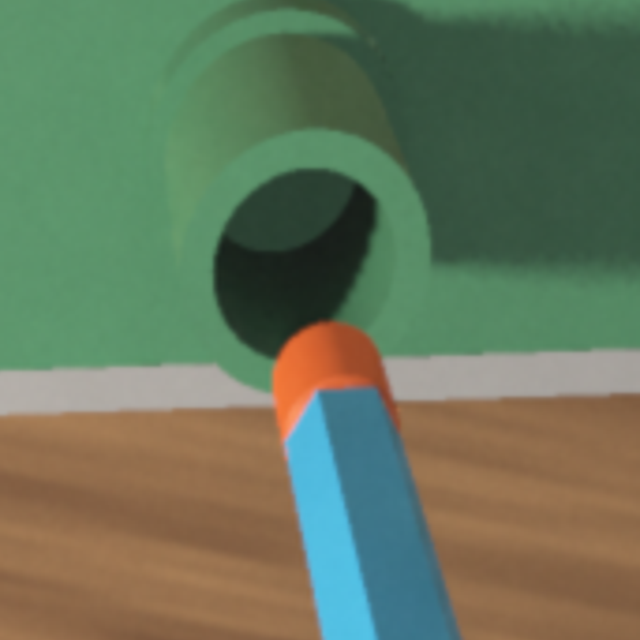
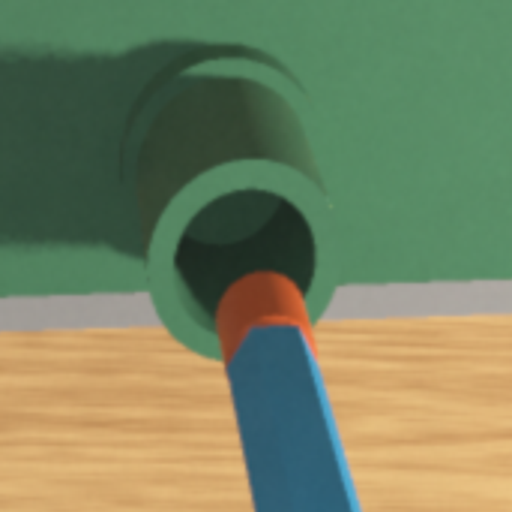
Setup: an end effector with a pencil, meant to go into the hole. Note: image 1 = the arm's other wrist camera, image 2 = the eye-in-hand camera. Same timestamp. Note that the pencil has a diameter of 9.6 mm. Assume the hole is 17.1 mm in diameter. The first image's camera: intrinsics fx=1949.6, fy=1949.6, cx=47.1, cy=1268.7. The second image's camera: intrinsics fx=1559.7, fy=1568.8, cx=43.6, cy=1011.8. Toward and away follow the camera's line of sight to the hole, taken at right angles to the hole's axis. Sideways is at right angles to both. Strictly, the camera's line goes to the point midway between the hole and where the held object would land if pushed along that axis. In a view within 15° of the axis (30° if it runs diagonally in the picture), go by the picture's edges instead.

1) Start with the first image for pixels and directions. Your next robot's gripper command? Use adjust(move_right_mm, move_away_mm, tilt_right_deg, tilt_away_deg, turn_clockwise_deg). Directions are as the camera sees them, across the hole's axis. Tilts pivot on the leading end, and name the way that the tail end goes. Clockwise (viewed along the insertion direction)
adjust(0.4, -2.1, 0, 0, 0)
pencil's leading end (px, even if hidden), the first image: (326, 375)
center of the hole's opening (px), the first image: (304, 268)
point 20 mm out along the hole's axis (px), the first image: (325, 351)
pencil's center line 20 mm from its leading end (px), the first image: (351, 474)
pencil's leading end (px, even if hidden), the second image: (259, 314)
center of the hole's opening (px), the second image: (244, 265)
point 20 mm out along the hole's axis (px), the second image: (260, 335)
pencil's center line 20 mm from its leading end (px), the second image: (279, 394)
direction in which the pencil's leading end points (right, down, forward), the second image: [0.00, -0.71, 0.70]
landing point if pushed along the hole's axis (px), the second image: (242, 246)
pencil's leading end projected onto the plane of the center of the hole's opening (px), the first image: (305, 293)
